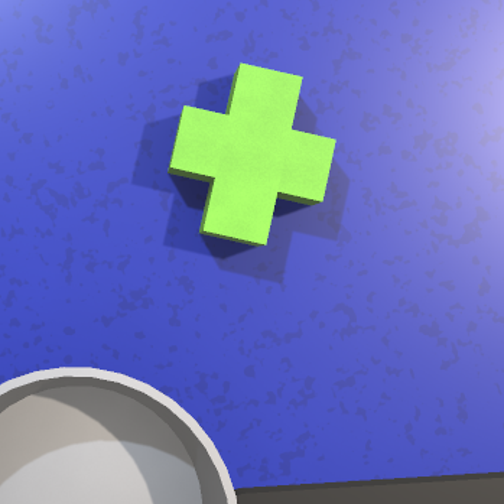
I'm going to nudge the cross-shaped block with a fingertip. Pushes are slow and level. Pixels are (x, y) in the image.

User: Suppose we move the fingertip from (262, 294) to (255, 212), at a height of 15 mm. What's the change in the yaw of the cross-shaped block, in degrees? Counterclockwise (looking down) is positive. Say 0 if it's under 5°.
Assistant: 0

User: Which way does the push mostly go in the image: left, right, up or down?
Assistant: up
